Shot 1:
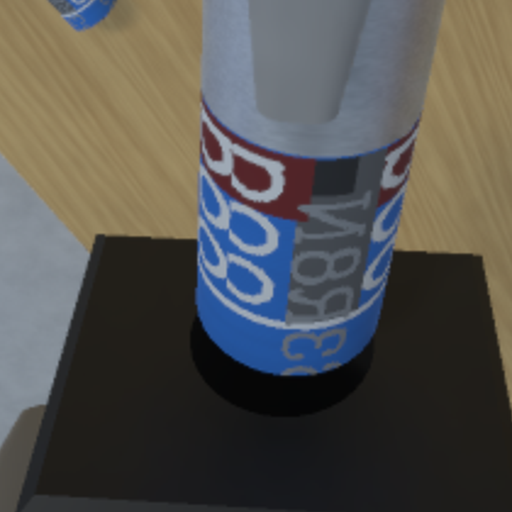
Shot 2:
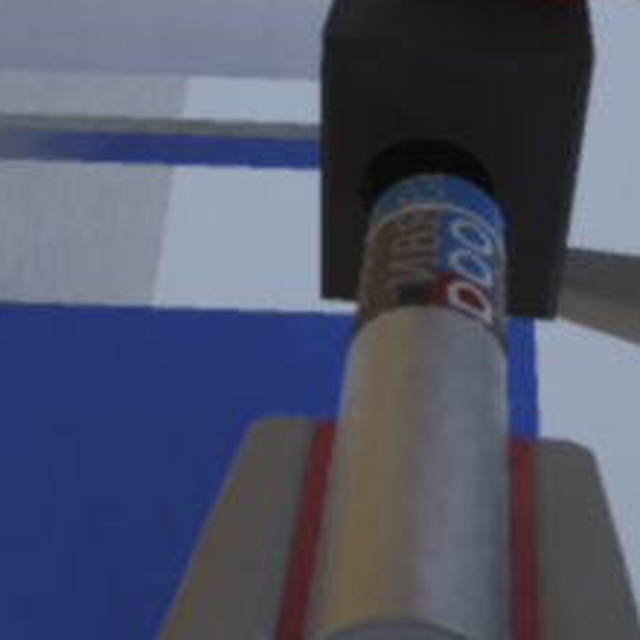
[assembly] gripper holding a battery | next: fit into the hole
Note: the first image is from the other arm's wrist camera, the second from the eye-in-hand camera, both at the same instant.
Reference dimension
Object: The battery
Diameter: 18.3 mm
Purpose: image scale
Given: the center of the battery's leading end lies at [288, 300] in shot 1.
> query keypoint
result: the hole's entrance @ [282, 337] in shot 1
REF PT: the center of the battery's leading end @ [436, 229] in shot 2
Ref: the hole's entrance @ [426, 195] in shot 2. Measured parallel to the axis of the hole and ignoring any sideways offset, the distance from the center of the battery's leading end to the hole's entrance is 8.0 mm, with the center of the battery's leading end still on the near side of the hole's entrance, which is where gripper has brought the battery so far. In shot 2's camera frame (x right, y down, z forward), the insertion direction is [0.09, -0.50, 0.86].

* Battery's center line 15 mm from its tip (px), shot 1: [300, 190]
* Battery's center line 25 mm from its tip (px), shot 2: [427, 356]
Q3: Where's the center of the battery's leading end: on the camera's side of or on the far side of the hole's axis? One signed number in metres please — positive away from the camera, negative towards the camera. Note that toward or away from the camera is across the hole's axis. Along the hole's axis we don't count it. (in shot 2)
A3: -0.0005
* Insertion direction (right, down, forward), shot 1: [-0.02, 0.81, 0.59]
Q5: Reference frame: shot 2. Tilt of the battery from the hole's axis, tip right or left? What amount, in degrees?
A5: 1° left
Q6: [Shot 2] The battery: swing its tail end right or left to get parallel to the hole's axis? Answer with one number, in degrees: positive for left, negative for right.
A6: 1
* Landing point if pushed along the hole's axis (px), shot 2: [440, 194]
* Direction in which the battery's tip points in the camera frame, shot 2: [0.07, -0.47, 0.88]
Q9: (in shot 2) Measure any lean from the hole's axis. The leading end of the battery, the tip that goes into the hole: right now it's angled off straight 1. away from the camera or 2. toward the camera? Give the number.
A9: 1
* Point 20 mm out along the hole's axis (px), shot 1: [288, 198]
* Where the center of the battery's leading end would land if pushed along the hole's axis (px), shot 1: [285, 352]
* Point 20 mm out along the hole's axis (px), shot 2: [415, 289]
